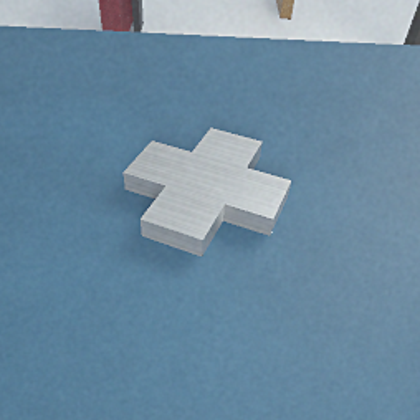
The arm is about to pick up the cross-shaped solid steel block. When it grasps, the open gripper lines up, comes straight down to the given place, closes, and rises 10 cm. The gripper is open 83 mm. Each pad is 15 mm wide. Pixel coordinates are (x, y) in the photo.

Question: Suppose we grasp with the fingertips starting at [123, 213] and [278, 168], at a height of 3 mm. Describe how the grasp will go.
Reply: It's held firmly, and lifts cleanly.
